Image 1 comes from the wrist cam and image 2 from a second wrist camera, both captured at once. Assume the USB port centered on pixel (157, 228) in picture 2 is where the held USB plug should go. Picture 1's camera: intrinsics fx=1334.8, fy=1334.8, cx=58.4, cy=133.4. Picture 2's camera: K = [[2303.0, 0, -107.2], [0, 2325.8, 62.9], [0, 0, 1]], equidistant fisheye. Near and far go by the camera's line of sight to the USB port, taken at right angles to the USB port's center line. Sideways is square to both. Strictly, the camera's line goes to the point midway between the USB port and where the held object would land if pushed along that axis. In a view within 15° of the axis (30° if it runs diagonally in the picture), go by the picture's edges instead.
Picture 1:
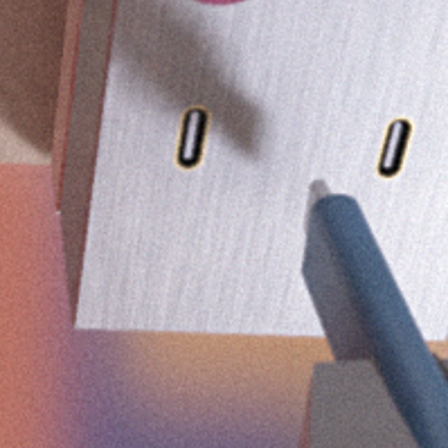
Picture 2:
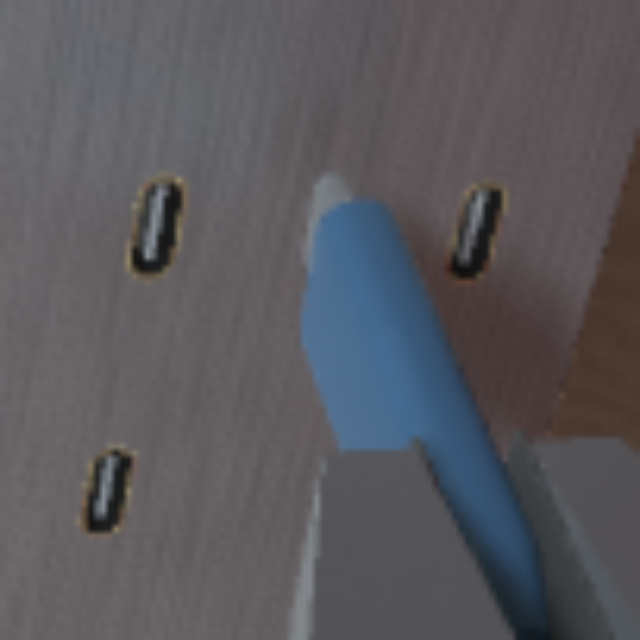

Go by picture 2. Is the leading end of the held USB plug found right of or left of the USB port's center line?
right
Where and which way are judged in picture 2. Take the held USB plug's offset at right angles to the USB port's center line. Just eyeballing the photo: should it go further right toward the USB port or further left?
It should go further left.
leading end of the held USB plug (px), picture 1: (314, 205)
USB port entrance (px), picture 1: (394, 148)
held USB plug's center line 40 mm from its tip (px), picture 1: (411, 428)
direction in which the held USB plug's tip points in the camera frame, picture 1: [-0.08, -0.51, 0.85]
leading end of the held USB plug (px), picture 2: (323, 218)
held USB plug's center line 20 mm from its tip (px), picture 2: (391, 387)
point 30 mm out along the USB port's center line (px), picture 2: (241, 483)
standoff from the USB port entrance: 6.1 mm
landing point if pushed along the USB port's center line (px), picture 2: (304, 173)
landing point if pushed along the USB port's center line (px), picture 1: (304, 178)
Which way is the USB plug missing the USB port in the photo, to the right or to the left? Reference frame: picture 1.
It's missing it to the left.
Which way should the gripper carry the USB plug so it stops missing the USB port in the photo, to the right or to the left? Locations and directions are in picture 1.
It should carry it to the right.
